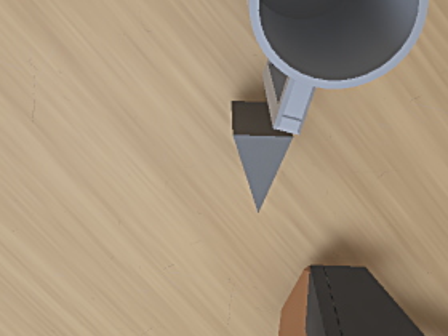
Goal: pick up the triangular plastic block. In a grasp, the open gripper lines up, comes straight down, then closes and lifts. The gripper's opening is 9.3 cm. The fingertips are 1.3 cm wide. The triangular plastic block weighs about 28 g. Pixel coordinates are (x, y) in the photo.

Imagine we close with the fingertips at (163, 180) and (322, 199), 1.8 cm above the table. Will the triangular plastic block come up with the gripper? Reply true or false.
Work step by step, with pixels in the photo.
Way in: clear.
The fingers overlap it by 2.7 cm from their tips.
Width at the pads: 0.1 cm
Once gripped, the pads press on it about 20° from head-on.
Weight: about 28 g
Center of mass: (258, 142), 2.8 cm horizontally from the middle of where it's gripped
The pads can hold that.
Answer: true
